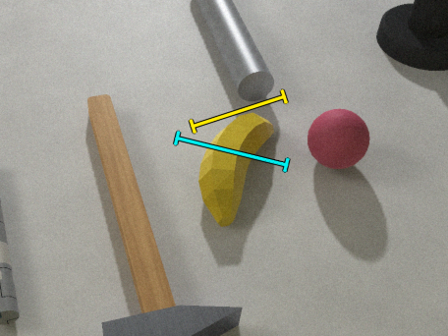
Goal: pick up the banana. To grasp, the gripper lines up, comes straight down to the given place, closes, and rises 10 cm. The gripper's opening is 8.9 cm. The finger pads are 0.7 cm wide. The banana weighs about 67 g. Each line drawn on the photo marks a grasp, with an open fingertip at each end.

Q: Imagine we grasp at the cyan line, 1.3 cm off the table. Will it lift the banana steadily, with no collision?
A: Yes.
